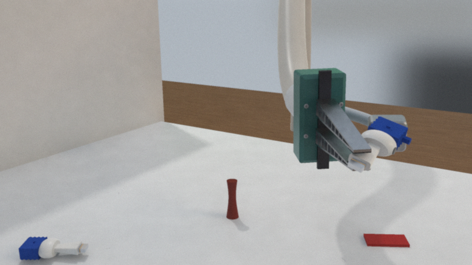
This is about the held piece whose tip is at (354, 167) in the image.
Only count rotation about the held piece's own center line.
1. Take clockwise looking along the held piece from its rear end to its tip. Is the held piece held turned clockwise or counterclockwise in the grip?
counterclockwise
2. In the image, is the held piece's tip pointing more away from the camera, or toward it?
toward
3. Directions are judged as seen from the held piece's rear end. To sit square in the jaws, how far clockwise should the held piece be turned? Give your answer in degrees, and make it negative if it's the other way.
16
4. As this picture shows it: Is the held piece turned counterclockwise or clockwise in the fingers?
clockwise
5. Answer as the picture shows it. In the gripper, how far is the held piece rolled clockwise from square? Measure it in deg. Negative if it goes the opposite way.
16
